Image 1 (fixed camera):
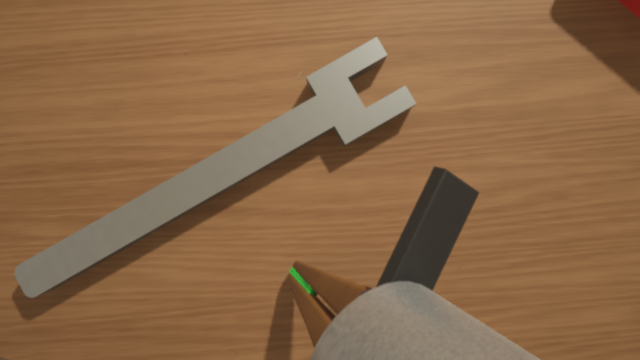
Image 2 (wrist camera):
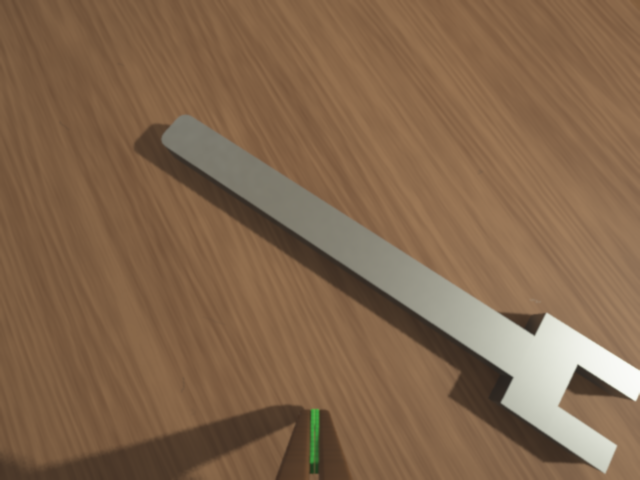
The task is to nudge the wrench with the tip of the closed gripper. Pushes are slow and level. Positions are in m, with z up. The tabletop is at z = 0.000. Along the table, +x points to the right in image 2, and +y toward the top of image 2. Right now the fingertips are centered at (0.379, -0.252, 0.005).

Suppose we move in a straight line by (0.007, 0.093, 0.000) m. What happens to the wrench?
It slides, and turns clockwise by about 20° (seen from above).

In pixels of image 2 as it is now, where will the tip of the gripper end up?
(332, 175)

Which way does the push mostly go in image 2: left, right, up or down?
up

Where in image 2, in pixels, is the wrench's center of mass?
(394, 275)

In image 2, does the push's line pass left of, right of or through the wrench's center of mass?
Left of it
